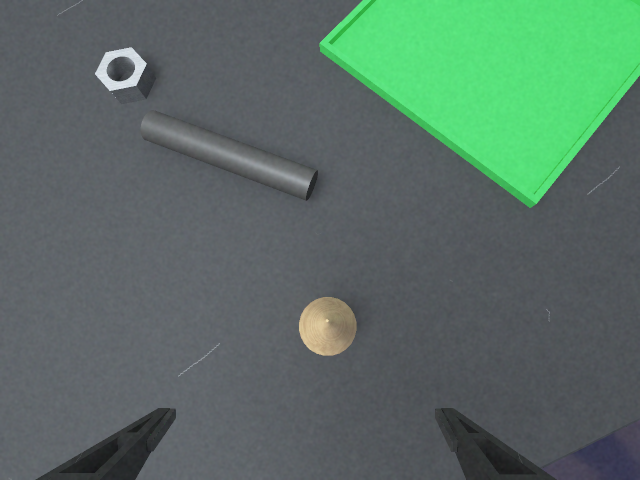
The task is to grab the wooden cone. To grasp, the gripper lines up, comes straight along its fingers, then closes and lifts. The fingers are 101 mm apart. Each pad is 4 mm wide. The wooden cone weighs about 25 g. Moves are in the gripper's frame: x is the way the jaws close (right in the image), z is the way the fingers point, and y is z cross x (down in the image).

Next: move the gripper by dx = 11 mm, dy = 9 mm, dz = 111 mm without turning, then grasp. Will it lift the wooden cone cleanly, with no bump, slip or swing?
No

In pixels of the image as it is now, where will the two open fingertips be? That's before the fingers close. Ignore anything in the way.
[255, 338] and [408, 337]

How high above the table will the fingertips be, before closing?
44 mm

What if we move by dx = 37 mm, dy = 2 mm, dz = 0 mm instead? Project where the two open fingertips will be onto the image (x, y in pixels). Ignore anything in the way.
[269, 416] and [529, 416]

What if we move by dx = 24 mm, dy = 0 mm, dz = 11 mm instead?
[242, 399] and [485, 398]
